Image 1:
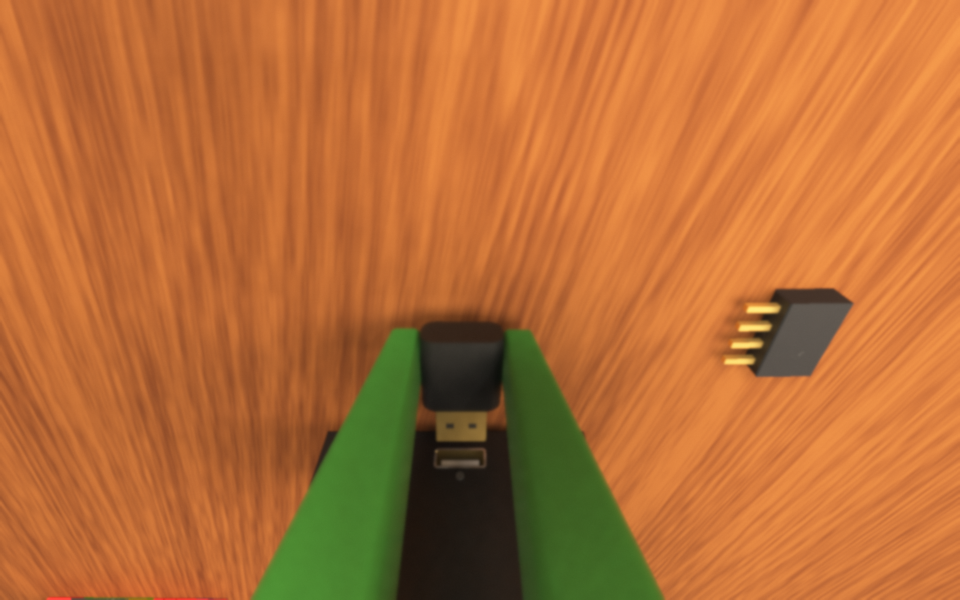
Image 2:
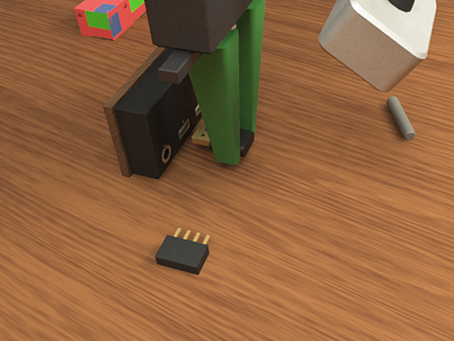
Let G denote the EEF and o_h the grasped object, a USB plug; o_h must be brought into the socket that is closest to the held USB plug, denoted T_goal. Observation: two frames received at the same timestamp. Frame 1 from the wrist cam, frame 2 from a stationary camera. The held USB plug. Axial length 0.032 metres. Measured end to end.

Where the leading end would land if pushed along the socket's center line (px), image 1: (461, 452)
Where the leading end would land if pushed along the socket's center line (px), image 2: (184, 131)
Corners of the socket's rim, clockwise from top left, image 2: (188, 119), (189, 125), (180, 138), (179, 132)
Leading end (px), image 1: (461, 434)
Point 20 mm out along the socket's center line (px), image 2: (216, 135)
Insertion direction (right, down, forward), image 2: [-0.92, -0.20, 0.33]
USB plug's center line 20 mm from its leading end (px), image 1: (461, 375)
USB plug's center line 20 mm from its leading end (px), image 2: (228, 140)
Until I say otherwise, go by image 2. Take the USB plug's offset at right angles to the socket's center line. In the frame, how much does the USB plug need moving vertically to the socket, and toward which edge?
1.3 mm, toward the top edge
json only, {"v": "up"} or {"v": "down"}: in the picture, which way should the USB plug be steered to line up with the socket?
{"v": "up"}
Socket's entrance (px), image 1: (460, 457)
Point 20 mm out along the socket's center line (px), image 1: (460, 403)
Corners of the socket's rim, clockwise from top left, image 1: (436, 450), (483, 450), (484, 466), (435, 466)
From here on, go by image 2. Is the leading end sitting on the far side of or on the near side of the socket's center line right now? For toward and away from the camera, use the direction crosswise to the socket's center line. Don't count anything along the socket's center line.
Far side
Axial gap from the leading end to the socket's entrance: 7.4 mm
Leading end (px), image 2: (196, 133)
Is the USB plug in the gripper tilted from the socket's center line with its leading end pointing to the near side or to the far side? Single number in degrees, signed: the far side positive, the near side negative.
0
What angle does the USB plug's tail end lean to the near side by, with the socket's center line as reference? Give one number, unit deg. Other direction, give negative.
0
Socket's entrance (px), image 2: (184, 129)
